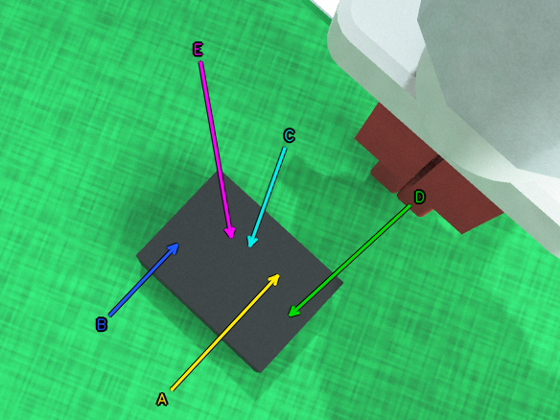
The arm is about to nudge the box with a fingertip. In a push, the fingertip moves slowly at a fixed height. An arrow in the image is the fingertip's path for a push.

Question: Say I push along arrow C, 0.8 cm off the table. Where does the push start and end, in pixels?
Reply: From (284, 148) to (250, 245)

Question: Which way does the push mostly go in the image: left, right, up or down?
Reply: down

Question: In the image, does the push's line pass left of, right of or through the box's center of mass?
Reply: Through it

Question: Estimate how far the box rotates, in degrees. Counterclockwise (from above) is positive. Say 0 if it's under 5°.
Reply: 0
